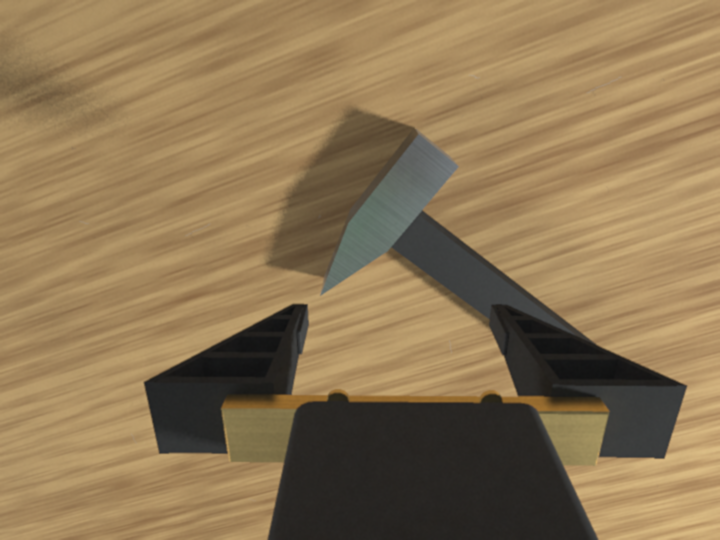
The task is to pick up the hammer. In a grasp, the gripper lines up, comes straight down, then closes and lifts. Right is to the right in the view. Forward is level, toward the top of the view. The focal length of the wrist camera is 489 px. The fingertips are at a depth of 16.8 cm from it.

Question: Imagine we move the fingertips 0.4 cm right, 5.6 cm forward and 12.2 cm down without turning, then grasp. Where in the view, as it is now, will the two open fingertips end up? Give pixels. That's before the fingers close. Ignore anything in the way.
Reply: (338, 110) and (456, 109)

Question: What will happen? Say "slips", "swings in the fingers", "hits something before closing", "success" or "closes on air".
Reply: closes on air

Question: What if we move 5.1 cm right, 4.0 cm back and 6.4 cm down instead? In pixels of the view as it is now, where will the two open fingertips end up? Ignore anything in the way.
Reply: (430, 324) and (557, 324)
